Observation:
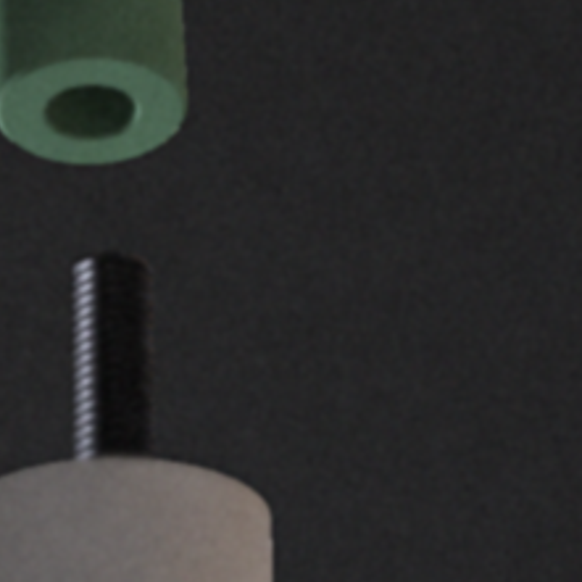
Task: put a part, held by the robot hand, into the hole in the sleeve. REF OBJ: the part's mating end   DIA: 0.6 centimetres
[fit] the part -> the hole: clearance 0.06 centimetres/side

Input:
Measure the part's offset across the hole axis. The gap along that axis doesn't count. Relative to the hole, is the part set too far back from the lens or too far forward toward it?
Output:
Too far forward toward the lens, 2.8 mm.
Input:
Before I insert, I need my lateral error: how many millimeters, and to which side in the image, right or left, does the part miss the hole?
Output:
1.2 mm, right
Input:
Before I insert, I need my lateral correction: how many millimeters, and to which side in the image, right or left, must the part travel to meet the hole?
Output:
1.2 mm, left
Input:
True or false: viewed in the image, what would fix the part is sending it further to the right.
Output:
False
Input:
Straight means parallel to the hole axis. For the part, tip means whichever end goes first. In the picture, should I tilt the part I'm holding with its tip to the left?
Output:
Yes
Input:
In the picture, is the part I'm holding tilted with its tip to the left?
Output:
No
